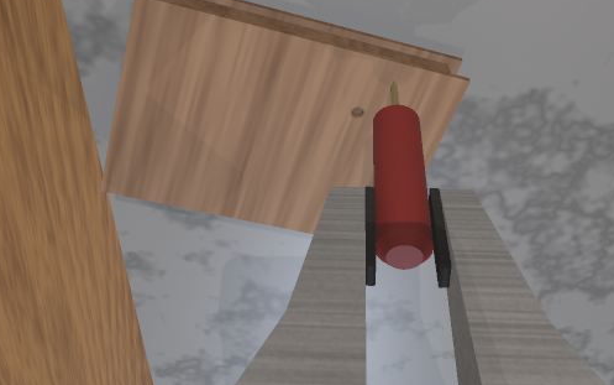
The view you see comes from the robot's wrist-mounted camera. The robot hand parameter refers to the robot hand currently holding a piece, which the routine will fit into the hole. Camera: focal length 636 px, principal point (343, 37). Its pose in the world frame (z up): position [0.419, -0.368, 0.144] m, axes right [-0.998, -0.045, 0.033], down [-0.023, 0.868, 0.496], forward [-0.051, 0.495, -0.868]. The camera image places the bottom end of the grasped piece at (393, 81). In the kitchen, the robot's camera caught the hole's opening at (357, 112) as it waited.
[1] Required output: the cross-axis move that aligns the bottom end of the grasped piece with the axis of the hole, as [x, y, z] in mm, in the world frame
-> [8.4, 10.7, 0.0]

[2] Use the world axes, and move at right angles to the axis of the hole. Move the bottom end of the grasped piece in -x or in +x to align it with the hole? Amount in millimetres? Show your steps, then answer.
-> Move right ≈ -10.1 mm, along [-0.98, -0.18, 0.00]
Move away from the camera ≈ 9.0 mm, along [-0.18, 0.98, 0.00]
x: -10.1 × -0.98 + 9.0 × -0.18 = 8.3 mm
=> +x, 8.3 mm

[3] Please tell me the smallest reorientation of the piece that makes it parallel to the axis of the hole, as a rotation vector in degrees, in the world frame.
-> [4, -3, 0]

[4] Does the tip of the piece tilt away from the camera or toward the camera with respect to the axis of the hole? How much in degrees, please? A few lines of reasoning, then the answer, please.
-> Tip at (393, 81)
50 mm back along its center line: (403, 246)
If it were straight, that would be at (421, 234)
The difference has a component of 10.2 px away from the camera
At about 3.86 px/mm, that's 10.2 / 3.86 = 2.6 mm
Its back end leans asin(2.6 / 50) = 3° that way, so its tip points toward the camera
=> toward, 3°

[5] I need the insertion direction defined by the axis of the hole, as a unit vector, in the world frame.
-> [0.00, 0.00, -1.00]

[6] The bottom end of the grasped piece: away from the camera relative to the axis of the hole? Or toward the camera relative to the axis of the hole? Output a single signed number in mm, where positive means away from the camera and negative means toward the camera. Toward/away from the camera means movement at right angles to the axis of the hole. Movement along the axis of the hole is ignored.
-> -9.0

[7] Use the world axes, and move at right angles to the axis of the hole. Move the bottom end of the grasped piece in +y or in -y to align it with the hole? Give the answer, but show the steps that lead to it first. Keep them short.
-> Move right ≈ -10.1 mm, along [-0.98, -0.18, 0.00]
Move away from the camera ≈ 9.0 mm, along [-0.18, 0.98, 0.00]
y: -10.1 × -0.18 + 9.0 × 0.98 = 10.6 mm
=> +y

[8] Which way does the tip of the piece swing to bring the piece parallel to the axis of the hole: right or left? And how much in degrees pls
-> left, 4°

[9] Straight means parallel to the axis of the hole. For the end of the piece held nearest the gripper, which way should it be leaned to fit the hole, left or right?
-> right
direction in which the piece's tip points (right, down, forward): [0.03, -0.55, 0.84]
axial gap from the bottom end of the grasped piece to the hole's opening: 1.1 mm
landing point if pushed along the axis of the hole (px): (393, 78)
